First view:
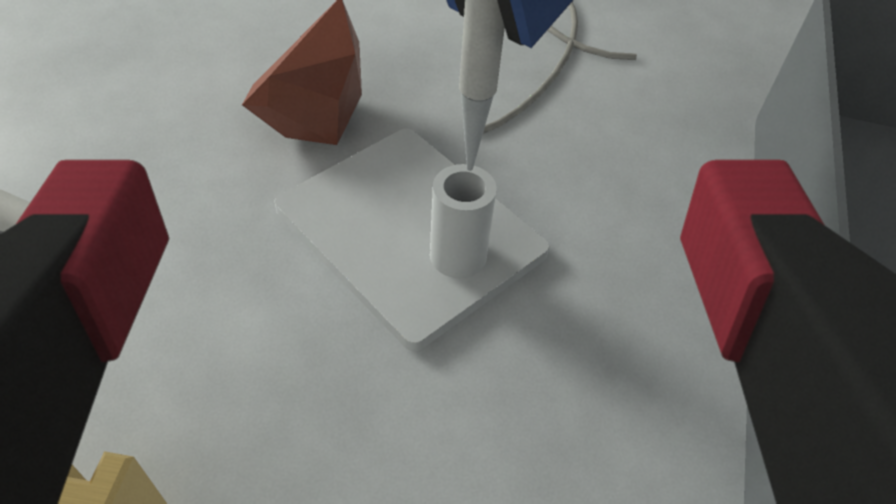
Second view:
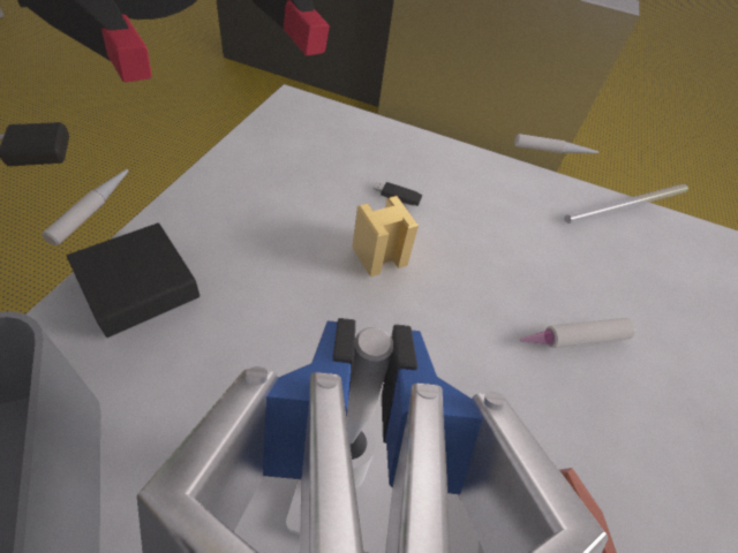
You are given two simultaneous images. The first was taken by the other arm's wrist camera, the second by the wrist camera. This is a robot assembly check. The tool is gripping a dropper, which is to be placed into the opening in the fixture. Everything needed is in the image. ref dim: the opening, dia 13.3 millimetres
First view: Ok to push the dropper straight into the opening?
Yes. It's lined up and straight, so slide it straight in.
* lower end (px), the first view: [469, 168]
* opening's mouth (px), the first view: [464, 186]
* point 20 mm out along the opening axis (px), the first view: [469, 138]
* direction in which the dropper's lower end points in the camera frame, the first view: [-0.05, 0.63, 0.78]
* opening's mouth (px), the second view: [350, 442]
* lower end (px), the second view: [351, 440]
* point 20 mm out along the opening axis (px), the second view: [355, 423]
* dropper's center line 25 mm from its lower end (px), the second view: [357, 414]
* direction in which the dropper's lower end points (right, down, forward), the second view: [-0.11, 0.63, 0.77]
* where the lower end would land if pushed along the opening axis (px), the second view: [349, 446]
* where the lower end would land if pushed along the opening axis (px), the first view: [468, 183]
